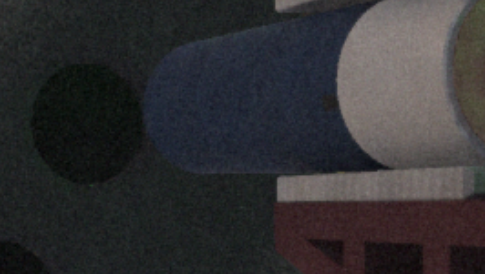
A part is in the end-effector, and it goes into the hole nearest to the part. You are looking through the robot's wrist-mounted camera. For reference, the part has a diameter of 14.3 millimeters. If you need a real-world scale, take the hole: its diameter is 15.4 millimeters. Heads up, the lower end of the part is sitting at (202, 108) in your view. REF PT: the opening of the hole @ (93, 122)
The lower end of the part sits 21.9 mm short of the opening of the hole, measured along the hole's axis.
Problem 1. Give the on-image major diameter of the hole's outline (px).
124 px
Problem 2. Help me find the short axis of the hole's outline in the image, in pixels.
115 px
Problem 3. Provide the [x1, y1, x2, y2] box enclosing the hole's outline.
[34, 61, 150, 184]
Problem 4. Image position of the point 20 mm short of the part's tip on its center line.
(301, 96)
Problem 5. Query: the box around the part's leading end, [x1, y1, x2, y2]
[142, 42, 260, 173]
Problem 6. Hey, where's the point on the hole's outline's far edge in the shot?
(149, 113)
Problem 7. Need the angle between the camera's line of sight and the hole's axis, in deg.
21 degrees
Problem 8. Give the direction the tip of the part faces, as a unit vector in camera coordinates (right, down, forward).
[-0.28, -0.03, 0.96]
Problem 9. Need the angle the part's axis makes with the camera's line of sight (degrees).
27 degrees
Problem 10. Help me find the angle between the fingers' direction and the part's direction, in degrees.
3 degrees
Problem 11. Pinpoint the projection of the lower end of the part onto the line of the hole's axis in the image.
(166, 111)
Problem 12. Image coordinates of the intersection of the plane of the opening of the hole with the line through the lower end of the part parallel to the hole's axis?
(124, 120)
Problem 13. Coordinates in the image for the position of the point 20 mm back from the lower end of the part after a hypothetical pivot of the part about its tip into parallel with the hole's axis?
(297, 92)
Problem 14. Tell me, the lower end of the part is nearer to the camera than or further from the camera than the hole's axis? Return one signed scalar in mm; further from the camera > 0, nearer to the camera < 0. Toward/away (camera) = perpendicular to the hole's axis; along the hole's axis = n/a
4.2
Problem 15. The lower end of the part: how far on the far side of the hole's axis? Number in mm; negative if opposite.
4.2
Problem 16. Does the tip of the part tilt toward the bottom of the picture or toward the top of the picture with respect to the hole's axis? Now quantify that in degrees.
Up, 1 degree
